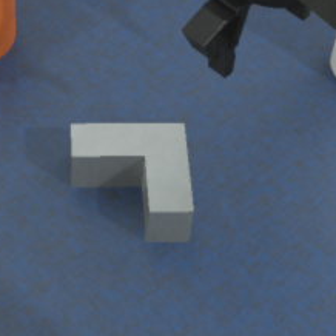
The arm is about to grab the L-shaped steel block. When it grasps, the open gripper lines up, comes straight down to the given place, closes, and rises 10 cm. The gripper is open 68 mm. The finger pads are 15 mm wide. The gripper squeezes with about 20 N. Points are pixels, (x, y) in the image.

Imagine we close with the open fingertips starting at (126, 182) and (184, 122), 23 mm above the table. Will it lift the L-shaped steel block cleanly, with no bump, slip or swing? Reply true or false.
true
